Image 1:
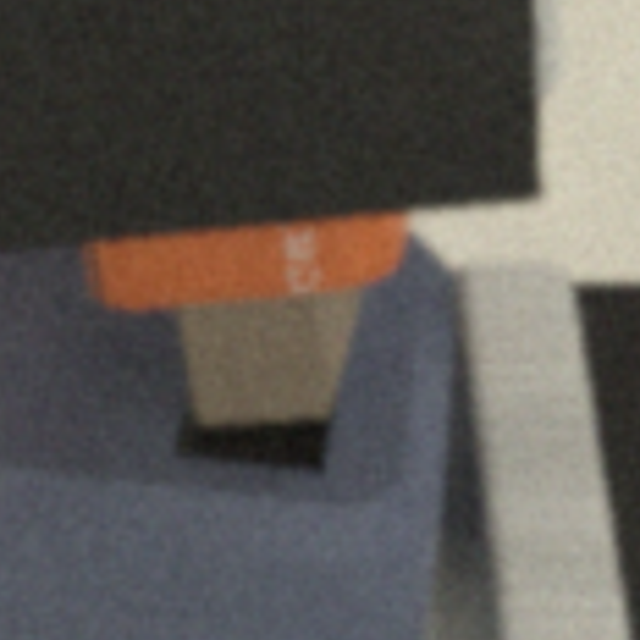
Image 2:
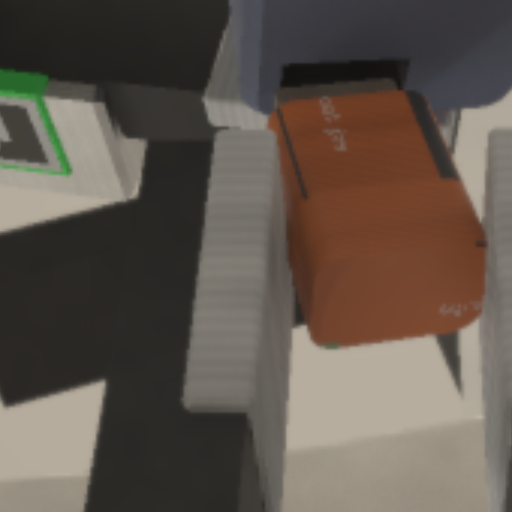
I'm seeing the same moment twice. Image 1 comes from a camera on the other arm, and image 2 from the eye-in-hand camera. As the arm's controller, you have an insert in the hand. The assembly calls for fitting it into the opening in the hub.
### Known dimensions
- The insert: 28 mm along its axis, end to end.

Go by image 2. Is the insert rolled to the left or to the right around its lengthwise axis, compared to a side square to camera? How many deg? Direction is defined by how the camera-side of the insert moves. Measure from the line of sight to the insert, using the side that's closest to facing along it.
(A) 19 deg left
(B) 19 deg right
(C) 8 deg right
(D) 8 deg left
B
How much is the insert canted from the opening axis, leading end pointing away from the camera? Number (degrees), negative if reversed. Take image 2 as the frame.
12
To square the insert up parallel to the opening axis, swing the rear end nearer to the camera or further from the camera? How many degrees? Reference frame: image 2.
Further, 12 deg
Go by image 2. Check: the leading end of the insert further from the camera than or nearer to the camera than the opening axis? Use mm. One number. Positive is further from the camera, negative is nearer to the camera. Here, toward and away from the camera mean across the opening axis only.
1
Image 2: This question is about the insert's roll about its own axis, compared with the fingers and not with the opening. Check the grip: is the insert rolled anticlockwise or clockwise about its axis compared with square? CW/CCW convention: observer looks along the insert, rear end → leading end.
Clockwise
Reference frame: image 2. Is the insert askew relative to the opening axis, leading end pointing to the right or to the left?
Left
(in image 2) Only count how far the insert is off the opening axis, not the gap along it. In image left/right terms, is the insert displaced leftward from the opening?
Yes
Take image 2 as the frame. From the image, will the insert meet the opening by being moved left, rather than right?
No
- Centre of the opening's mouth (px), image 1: (264, 387)
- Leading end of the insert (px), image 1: (284, 361)
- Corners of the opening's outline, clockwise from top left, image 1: (211, 309), (347, 324), (324, 474), (172, 456)
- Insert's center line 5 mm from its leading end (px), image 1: (268, 256)
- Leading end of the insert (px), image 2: (332, 103)
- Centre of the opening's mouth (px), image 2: (344, 80)
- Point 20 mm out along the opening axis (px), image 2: (370, 236)
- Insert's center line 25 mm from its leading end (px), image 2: (391, 270)
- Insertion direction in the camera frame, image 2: [-0.14, -0.85, 0.51]
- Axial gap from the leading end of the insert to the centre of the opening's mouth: 2 mm
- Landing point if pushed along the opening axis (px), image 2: (329, 85)
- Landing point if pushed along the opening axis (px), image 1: (280, 406)
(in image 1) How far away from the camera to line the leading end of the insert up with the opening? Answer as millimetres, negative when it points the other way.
2
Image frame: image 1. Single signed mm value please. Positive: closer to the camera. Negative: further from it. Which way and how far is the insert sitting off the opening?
2
